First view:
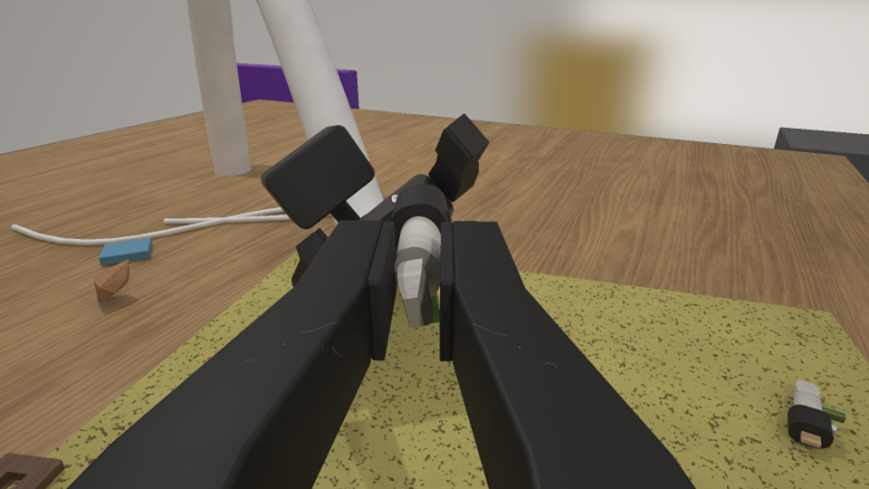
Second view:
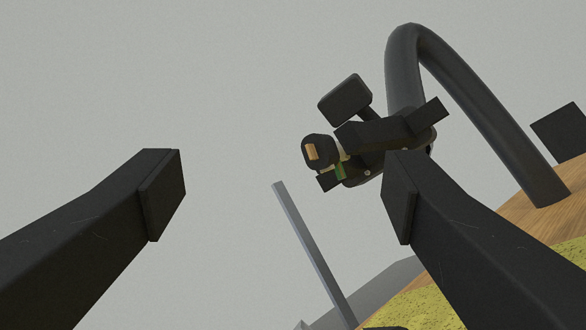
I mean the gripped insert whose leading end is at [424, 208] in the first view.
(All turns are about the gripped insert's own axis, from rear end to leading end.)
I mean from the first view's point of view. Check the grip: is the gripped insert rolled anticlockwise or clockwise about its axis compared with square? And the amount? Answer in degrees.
11.1 deg anticlockwise
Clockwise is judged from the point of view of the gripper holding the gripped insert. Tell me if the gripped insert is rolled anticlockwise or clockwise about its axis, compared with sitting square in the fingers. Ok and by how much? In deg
11.1 deg anticlockwise
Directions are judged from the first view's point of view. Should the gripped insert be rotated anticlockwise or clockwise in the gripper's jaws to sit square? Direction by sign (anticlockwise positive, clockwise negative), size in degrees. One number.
-11.1
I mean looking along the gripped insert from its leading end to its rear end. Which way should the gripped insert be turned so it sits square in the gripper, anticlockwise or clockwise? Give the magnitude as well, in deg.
11.1 deg anticlockwise
